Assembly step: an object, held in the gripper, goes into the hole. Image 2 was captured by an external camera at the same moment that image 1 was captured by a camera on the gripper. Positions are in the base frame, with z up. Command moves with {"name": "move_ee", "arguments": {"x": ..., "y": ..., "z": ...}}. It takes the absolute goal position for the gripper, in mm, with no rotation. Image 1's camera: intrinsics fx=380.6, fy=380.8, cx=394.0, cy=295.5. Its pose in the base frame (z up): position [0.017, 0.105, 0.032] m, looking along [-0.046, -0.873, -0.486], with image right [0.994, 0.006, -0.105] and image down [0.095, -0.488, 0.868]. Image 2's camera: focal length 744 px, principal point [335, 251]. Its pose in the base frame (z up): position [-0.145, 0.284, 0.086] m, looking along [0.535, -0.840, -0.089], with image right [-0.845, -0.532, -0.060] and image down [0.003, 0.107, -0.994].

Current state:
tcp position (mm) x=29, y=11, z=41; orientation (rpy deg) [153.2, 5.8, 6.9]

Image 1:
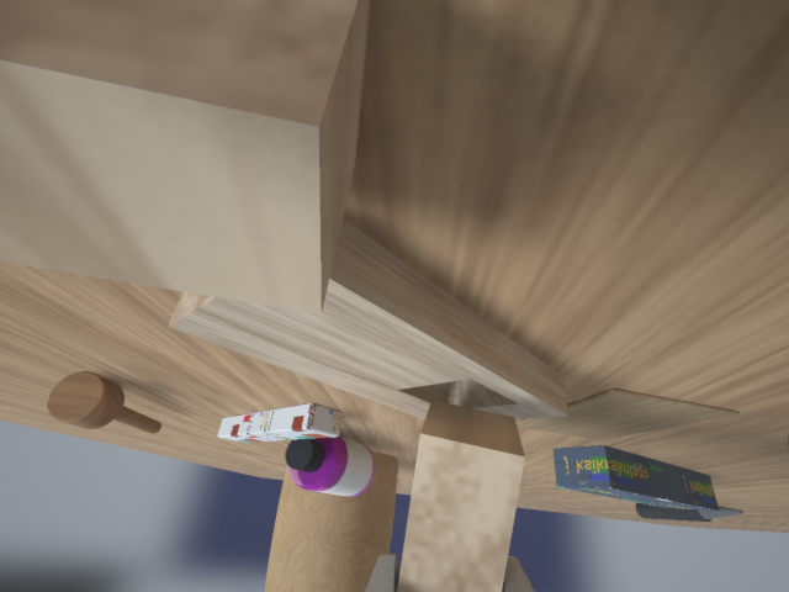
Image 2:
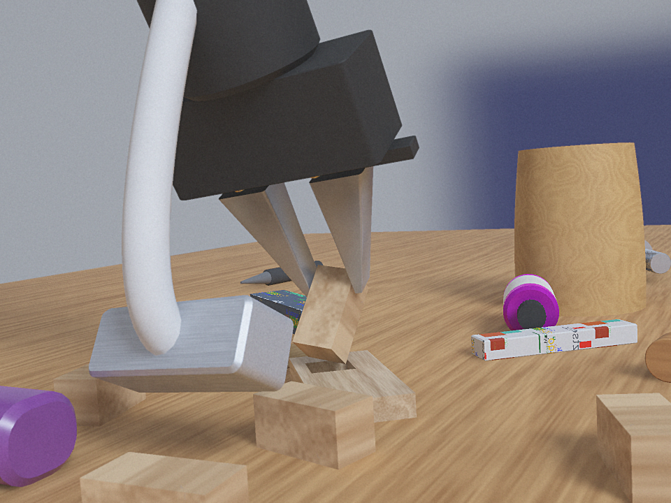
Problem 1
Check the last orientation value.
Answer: [153.2, 5.8, 6.9]
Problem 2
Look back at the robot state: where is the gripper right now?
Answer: x=29, y=11, z=41
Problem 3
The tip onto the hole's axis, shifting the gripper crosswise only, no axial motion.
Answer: {"name": "move_ee", "arguments": {"x": 27, "y": 7, "z": 41}}
